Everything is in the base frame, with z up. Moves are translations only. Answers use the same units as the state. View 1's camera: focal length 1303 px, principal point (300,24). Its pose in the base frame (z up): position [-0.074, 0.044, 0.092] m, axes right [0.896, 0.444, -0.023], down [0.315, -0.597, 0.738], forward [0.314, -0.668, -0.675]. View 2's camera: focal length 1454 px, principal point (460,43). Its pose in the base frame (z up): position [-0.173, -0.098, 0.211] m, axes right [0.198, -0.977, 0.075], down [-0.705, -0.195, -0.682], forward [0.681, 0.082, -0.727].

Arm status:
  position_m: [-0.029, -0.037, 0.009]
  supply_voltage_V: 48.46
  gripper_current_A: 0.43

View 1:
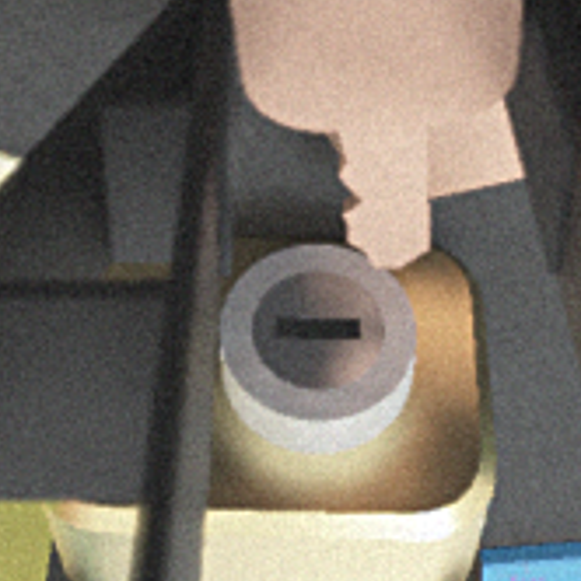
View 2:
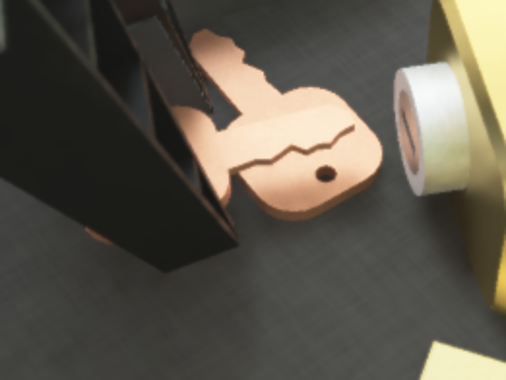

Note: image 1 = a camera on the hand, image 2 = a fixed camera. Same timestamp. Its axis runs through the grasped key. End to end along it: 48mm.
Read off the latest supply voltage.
48.46 V

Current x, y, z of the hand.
[-0.029, -0.037, 0.009]

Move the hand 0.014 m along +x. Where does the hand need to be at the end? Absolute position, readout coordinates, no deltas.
[-0.015, -0.037, 0.009]
